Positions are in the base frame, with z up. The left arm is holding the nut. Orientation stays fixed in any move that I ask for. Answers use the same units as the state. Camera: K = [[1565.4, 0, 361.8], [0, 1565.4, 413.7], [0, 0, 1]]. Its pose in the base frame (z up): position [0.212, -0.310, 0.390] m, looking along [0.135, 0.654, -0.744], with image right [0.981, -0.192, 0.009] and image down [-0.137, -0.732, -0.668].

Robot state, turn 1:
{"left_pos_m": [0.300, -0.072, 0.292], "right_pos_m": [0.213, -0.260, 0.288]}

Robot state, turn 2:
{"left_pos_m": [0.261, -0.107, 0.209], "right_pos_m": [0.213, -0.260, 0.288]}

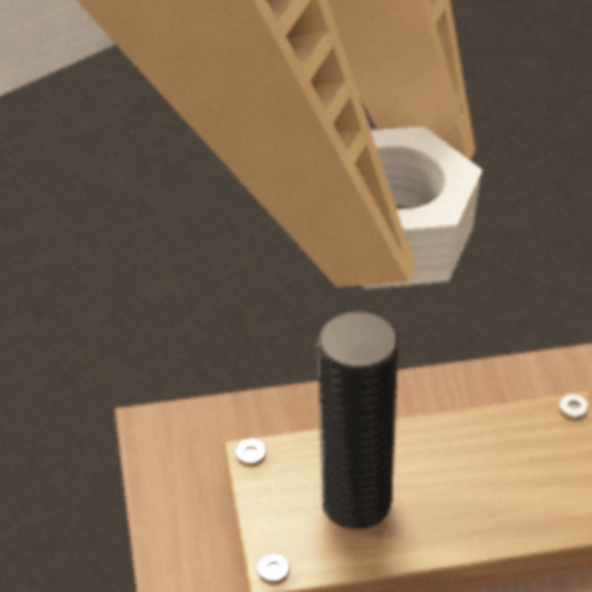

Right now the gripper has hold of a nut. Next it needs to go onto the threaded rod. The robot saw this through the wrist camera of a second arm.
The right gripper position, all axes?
[0.213, -0.260, 0.288]
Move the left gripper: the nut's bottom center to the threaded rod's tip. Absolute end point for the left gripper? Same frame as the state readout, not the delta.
[0.256, -0.103, 0.180]
